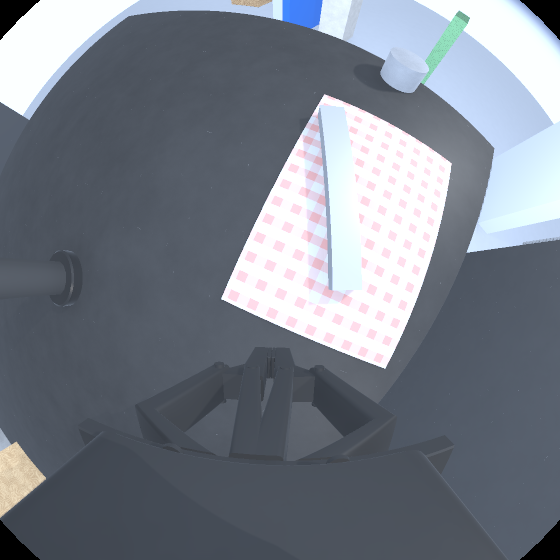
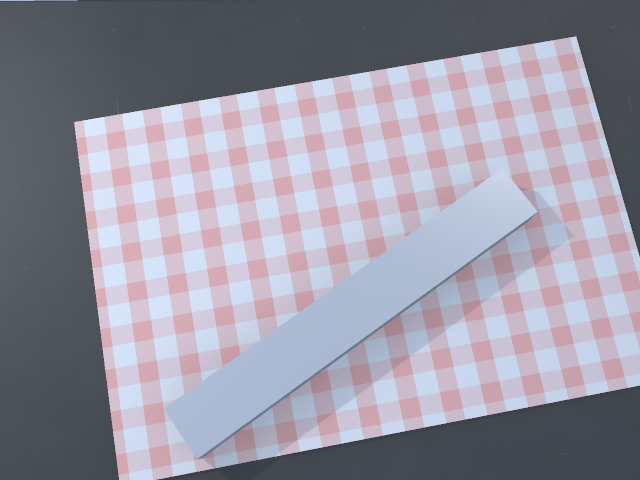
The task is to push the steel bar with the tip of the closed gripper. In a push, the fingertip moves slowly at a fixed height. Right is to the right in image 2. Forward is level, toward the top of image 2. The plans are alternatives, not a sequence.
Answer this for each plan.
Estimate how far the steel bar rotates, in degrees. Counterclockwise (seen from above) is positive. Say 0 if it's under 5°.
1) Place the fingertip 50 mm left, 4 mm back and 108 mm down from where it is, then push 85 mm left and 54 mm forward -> 29
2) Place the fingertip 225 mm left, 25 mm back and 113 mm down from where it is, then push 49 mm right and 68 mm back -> 35
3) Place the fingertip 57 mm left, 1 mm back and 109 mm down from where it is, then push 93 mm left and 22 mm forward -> 27
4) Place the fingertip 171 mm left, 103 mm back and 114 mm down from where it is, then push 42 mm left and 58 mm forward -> -19
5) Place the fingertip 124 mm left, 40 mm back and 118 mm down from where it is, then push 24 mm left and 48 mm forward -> 22
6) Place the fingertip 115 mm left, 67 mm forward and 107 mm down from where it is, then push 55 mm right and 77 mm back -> -28
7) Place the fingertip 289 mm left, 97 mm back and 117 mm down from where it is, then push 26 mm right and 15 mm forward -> 0
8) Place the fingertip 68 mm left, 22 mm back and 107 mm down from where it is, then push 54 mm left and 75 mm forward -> 27
